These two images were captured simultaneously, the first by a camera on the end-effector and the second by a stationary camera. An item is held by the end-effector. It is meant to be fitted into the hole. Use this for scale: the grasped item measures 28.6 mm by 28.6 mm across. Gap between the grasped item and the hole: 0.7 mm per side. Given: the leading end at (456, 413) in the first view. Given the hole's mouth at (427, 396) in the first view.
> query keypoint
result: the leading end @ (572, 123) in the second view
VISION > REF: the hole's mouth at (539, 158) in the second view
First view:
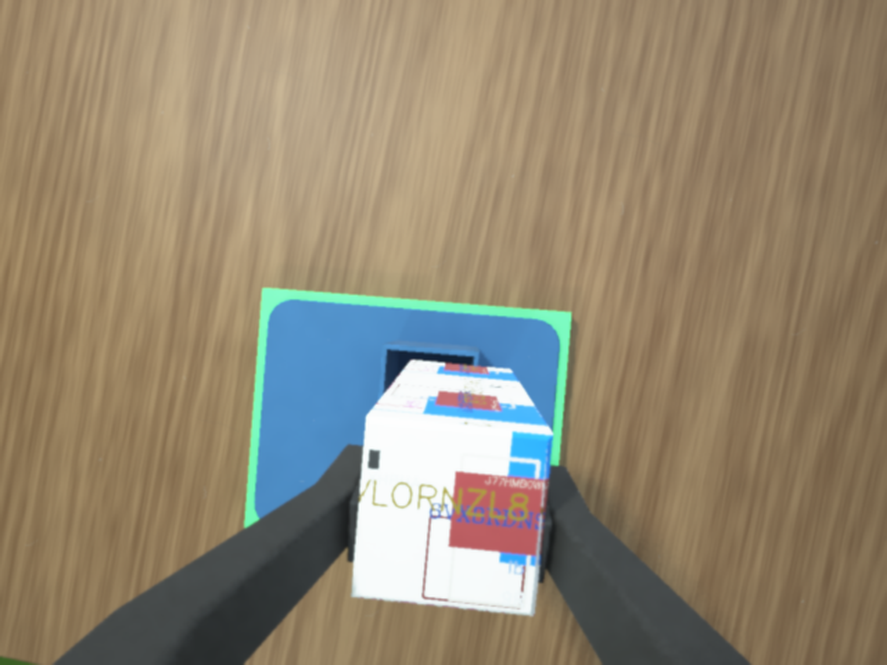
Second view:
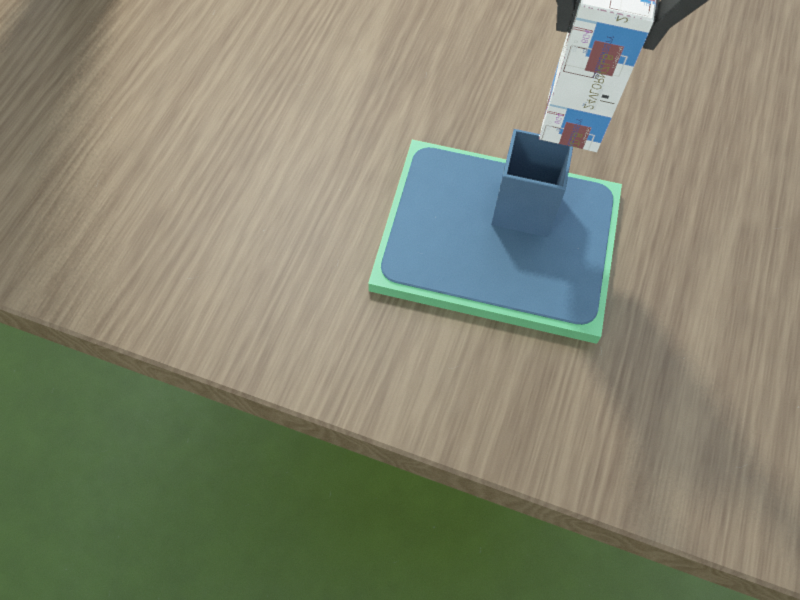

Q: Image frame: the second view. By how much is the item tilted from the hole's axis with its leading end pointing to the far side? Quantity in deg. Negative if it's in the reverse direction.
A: 2

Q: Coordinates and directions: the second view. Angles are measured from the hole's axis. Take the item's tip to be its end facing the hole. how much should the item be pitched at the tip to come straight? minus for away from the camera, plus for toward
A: +2°

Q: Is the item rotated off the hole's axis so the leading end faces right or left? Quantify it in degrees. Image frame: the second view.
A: 1° left

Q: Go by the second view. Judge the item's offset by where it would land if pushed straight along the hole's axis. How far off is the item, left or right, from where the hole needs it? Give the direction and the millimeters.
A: 10.5 mm right

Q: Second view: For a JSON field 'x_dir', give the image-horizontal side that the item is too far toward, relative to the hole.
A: right
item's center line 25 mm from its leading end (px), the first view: (455, 432)
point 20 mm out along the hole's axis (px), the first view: (422, 404)
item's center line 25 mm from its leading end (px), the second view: (584, 89)
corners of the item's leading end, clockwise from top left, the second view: (549, 97), (602, 108), (594, 151), (540, 139)
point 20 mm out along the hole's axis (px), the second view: (546, 133)
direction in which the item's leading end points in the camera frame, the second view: [-0.03, 0.42, 0.91]
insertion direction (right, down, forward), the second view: [-0.03, 0.46, 0.89]
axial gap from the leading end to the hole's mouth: 30.7 mm
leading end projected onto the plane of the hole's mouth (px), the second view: (558, 162)
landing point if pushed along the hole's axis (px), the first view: (457, 400)

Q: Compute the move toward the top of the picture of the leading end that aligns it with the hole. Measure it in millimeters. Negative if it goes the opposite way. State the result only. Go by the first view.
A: 1.1
